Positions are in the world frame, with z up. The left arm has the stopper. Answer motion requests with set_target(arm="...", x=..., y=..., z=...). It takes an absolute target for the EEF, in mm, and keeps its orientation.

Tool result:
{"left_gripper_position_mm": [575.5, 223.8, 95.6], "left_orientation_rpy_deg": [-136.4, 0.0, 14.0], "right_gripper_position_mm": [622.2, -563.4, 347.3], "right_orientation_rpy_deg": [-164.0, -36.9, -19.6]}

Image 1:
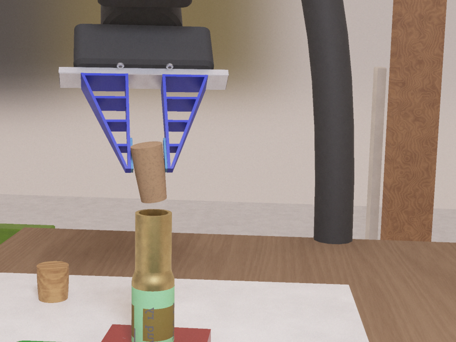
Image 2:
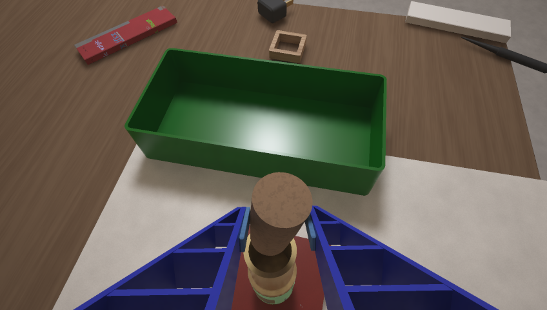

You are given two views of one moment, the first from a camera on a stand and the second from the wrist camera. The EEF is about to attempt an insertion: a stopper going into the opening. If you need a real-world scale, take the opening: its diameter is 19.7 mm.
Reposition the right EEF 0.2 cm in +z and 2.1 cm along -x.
set_target(arm="right", x=601.2, y=-563.4, z=349.3)
